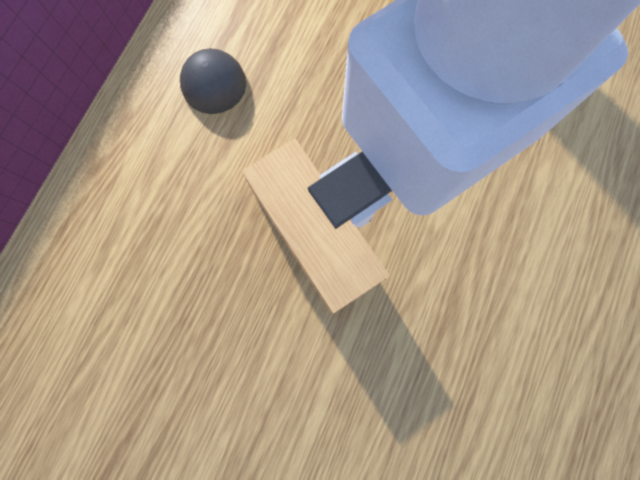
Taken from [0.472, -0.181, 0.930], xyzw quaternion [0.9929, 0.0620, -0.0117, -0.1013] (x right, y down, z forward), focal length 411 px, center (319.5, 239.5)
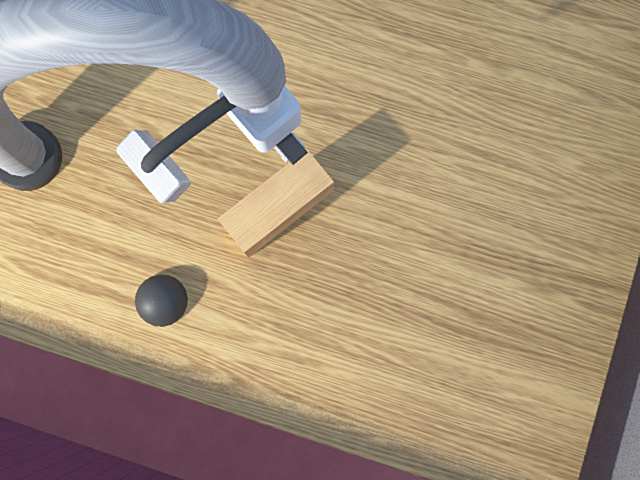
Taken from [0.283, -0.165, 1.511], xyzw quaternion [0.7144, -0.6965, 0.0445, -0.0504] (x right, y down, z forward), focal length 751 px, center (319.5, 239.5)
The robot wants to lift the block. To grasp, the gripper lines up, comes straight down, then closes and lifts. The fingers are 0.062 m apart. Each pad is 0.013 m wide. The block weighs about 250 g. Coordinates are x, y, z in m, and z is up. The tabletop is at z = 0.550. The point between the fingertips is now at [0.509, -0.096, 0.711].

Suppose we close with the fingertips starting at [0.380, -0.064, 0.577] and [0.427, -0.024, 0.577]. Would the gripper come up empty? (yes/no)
no
